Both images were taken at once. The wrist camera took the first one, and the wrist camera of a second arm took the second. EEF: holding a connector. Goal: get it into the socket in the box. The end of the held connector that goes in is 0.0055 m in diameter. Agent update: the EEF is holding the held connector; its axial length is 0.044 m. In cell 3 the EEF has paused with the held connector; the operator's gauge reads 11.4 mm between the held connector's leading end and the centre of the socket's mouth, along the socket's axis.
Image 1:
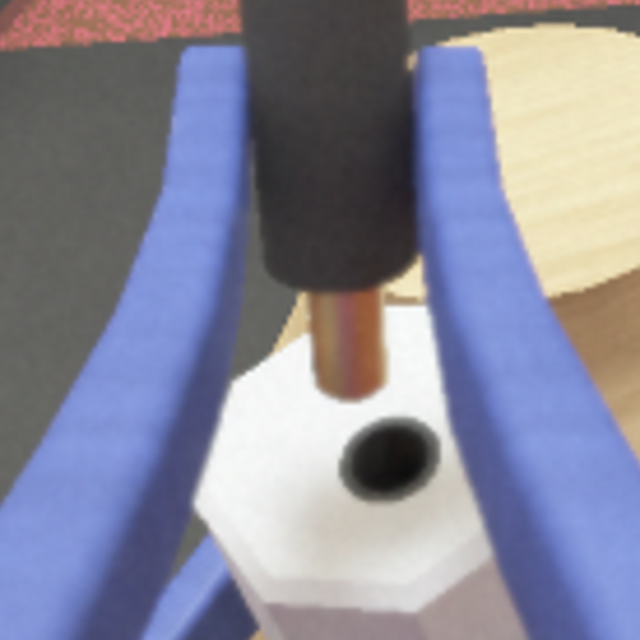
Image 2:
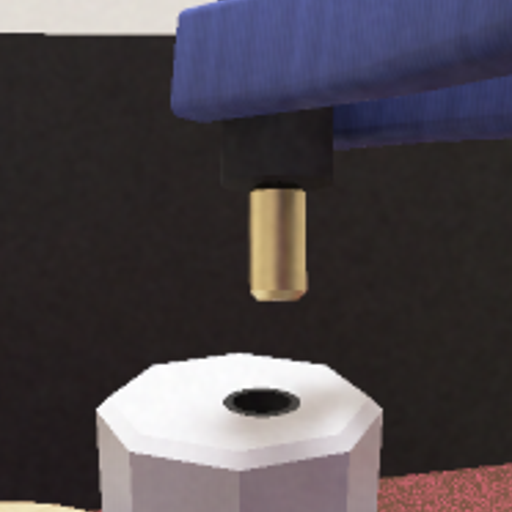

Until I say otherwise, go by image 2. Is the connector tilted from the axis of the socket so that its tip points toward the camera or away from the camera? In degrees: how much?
toward, 20°

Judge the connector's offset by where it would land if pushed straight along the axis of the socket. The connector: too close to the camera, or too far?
Too close

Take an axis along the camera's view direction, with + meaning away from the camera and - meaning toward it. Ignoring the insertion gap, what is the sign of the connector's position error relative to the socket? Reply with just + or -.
-
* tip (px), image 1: [352, 388]
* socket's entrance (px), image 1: [389, 458]
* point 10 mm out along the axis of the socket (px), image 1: [355, 376]
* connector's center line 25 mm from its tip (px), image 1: [328, 66]
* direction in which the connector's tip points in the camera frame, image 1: [0.06, 0.92, 0.40]
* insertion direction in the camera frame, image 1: [0.26, 0.74, 0.62]
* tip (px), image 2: [278, 300]
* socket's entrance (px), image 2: [261, 402]
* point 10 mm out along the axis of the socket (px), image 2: [262, 308]
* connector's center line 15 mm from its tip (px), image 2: [276, 141]
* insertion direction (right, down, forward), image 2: [0.00, 0.89, 0.46]
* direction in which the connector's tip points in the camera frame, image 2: [0.01, 0.99, 0.13]
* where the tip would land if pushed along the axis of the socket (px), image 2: [276, 408]
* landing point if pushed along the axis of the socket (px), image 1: [392, 483]

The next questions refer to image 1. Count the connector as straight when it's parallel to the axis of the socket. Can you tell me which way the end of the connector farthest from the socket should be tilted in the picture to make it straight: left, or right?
Left

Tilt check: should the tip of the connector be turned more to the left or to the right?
right
